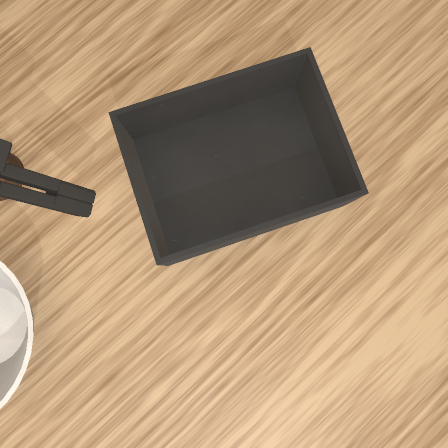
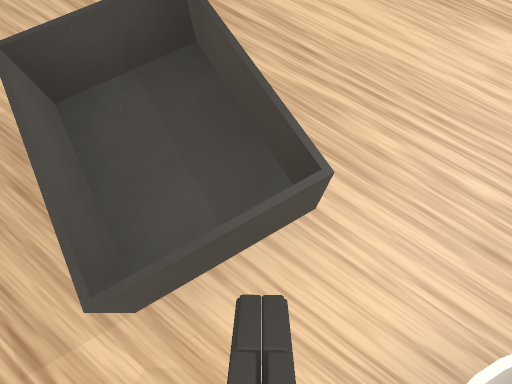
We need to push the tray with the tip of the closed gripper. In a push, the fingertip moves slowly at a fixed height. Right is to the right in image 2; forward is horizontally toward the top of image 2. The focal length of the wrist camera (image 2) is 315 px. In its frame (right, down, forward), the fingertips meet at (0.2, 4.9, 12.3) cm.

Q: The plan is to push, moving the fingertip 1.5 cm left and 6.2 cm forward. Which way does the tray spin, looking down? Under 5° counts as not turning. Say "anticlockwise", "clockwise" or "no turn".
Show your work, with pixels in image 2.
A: The push goes from (261, 317) to (229, 174).
In image 2, it goes mostly up.
The center of mass is at (164, 137). Projected to the push's height, it's at (148, 108).
The push's line passes right of the center of mass.
Pushing up, right of the center of mass, turns it counterclockwise.
Answer: anticlockwise

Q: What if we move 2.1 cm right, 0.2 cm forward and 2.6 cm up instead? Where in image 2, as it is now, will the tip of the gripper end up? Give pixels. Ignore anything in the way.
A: (329, 313)
